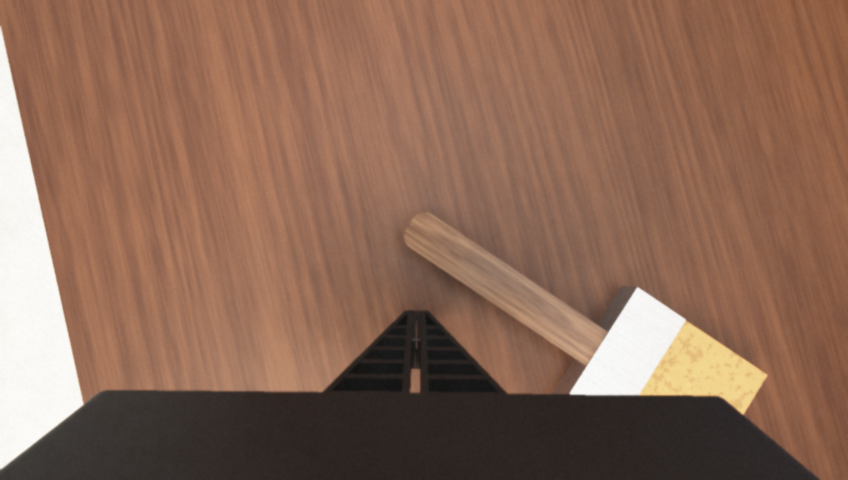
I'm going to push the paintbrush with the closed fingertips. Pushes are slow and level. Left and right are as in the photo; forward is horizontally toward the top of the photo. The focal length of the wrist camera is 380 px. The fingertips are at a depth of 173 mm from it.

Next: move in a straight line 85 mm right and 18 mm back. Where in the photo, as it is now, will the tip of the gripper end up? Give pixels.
[602, 361]

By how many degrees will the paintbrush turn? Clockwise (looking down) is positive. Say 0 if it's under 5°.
0
